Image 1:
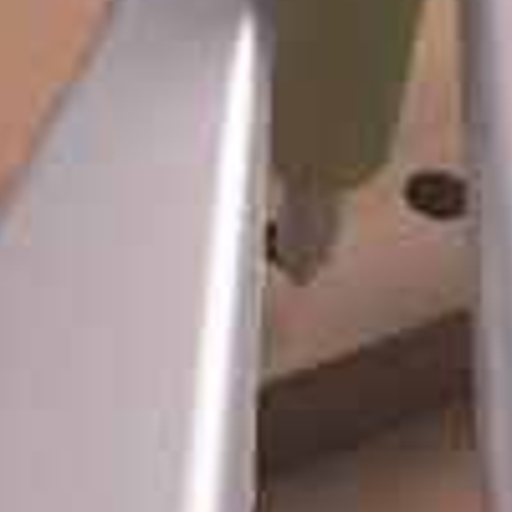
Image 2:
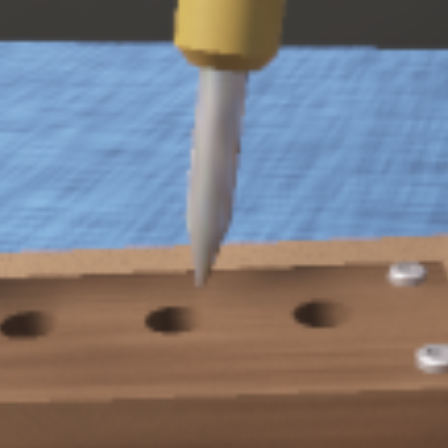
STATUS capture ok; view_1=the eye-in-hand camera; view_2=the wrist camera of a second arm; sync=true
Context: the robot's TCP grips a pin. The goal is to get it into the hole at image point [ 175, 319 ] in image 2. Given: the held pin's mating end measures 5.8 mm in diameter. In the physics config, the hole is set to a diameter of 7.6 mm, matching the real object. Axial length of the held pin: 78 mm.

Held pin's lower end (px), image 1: [297, 286]
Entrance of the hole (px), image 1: [293, 244]
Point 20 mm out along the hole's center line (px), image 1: [320, 111]
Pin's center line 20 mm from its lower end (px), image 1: [315, 185]
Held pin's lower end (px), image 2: [201, 286]
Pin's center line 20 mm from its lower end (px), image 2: [218, 126]
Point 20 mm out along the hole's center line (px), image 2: [164, 161]
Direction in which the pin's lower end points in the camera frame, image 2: [-0.10, 0.90, 0.43]
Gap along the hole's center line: 1.4 mm
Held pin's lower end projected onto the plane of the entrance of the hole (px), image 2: [201, 297]
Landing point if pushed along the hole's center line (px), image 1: [296, 295]

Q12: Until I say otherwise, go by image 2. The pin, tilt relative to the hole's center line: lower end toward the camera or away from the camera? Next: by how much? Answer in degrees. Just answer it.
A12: 8 degrees toward

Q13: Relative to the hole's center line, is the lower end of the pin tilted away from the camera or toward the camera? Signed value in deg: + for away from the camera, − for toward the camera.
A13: -8

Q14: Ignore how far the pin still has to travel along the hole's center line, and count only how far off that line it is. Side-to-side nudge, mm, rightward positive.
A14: -3.5 mm

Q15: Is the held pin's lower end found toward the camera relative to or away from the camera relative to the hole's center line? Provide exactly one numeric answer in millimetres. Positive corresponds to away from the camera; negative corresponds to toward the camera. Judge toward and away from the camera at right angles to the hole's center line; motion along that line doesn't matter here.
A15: 6.1

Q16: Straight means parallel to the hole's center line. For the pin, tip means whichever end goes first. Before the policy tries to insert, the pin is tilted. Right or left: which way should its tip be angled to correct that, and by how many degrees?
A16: Right, 9 degrees
